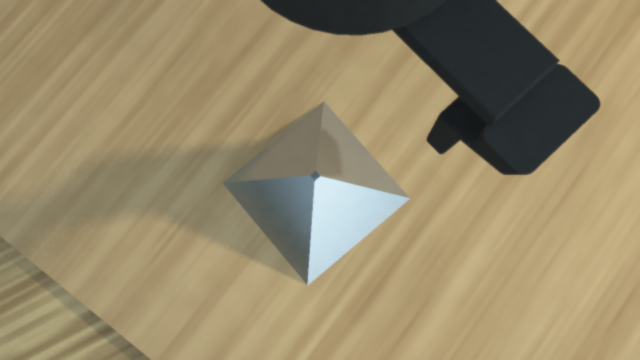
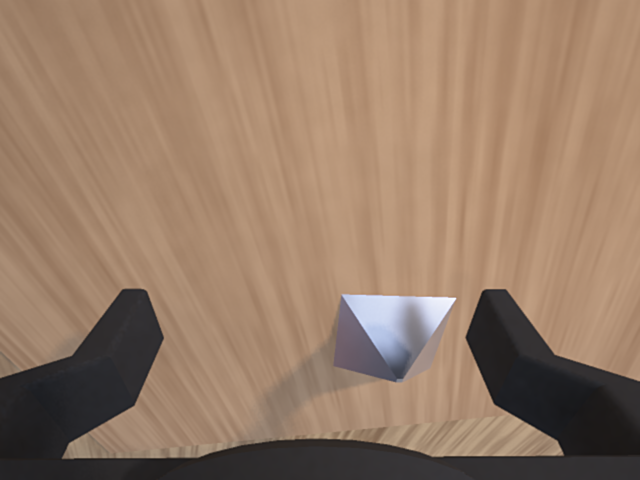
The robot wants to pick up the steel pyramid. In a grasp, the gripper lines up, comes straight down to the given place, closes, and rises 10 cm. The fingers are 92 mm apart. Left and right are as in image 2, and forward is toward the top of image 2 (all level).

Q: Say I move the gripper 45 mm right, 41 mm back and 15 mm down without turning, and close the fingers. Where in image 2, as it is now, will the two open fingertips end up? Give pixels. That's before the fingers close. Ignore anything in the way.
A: [312, 360] and [548, 359]

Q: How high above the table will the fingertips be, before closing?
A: 13 mm

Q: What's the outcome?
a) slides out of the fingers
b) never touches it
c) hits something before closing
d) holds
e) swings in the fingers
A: a

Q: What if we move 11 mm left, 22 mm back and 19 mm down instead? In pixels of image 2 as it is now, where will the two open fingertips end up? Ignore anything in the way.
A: [160, 317] and [410, 317]

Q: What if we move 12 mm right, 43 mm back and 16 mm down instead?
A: [229, 360] and [461, 359]
